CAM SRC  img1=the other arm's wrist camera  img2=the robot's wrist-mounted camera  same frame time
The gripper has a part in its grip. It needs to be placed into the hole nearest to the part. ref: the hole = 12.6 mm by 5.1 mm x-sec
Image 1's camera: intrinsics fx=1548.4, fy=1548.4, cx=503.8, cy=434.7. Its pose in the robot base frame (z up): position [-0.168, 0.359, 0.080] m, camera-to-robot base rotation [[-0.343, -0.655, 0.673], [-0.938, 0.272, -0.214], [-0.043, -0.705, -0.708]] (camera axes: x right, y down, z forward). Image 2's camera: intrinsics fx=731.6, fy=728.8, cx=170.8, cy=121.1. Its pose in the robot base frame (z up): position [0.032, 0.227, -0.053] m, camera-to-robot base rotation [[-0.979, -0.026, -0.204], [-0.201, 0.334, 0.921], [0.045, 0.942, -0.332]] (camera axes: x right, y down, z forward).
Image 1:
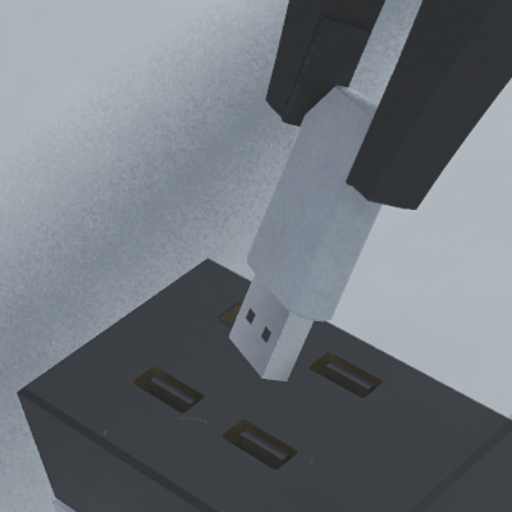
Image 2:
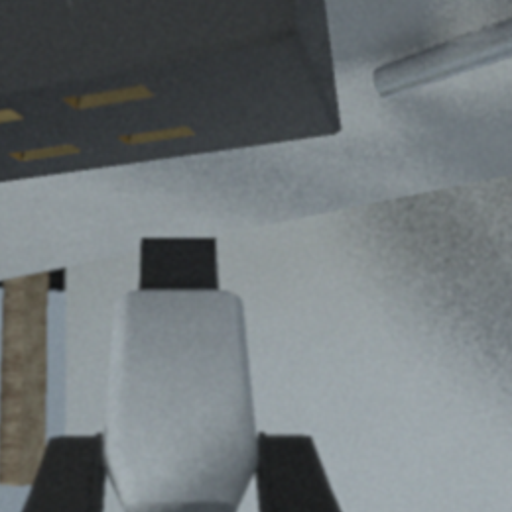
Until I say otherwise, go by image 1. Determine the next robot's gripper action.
Swing the part's back end 32 deg to the left and 14 deg toward the viewer, pivoting on its tip. Twist it 20 deg anticlockwise, as seen from its back end. Shift the part 2.3 mm to the left and 2.3 mm away from the viewer. Then slide it straight in.
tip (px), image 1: [257, 360]
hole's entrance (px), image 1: [259, 444]
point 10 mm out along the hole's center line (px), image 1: [249, 398]
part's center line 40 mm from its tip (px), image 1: [361, 116]
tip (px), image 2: [178, 246]
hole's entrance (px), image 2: [156, 135]
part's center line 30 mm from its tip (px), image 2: [180, 418]
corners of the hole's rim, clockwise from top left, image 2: [116, 136], [186, 125], [195, 134], [127, 145]
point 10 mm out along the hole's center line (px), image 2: [158, 192]
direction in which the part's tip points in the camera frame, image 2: [0.00, -0.59, 0.80]
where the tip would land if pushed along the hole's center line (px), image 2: [173, 132]
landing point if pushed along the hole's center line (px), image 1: [276, 451]
